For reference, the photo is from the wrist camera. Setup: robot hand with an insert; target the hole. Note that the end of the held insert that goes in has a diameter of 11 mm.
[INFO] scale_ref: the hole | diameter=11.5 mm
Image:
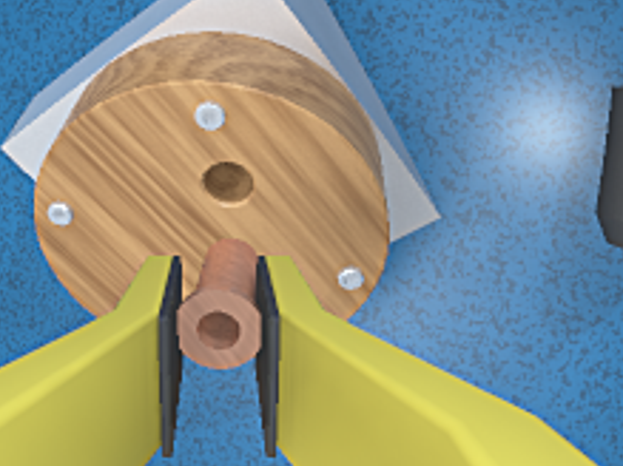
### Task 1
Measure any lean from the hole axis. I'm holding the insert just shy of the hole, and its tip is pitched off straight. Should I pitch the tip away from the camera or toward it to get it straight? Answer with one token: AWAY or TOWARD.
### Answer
TOWARD

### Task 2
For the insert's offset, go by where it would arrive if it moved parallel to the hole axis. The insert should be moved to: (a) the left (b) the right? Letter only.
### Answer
a
